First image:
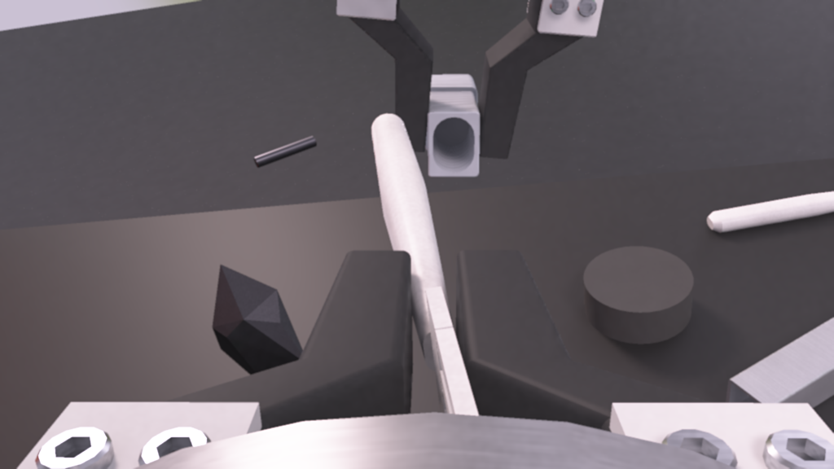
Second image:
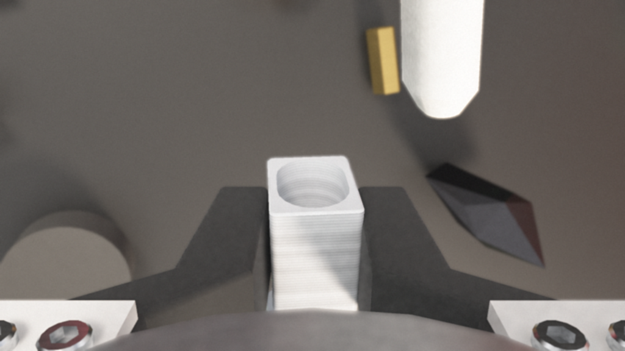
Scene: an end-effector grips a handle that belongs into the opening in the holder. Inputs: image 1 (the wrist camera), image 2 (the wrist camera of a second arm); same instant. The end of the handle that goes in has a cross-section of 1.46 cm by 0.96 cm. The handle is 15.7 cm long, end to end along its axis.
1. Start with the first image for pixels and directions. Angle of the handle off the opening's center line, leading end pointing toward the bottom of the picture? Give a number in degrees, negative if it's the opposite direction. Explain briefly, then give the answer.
Leading end at (388, 135)
50 mm back along its center line: (401, 188)
If it were straight, that would be at (375, 189)
The difference has a component of 1.0 px toward the top of the picture
At about 4.25 px/mm, that's 1.0 / 4.25 = 0.2 mm
Its rear end leans asin(0.2 / 50) = 0° that way
=> 0
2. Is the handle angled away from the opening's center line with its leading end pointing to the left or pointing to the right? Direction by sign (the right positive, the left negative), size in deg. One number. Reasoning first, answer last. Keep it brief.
Leading end at (388, 135)
50 mm back along its center line: (401, 188)
If it were straight, that would be at (375, 189)
The difference has a component of 25.9 px to the right
At about 4.46 px/mm, that's 25.9 / 4.46 = 5.8 mm
Its rear end leans asin(5.8 / 50) = 7° that way, so its leading end points to the left
=> -7
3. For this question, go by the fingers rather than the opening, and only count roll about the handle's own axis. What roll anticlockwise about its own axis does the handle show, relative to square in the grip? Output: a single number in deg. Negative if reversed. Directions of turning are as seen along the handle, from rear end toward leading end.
+6
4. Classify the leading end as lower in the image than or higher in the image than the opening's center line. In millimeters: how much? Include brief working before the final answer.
Leading end at (388, 135), opening at (453, 145)
Gap along the axis ≈ 17.4 mm
Pushed straight in, it lands at (391, 122)
Its miss has a component of 22.9 px toward the top of the picture
Scale that way ≈ 3.09 px/mm
Offset = 22.9 / 3.09 = 7.4 mm
=> 7.4 mm higher
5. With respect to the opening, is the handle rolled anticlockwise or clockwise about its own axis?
Anticlockwise
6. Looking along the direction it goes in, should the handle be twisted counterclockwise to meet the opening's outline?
No.
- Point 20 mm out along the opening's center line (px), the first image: (455, 162)
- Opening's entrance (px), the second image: (312, 181)
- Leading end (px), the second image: (438, 106)
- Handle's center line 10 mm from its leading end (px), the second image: (439, 45)
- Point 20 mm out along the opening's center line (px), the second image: (313, 78)
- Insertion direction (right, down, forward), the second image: [-0.01, 0.88, 0.48]
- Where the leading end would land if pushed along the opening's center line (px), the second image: (425, 198)
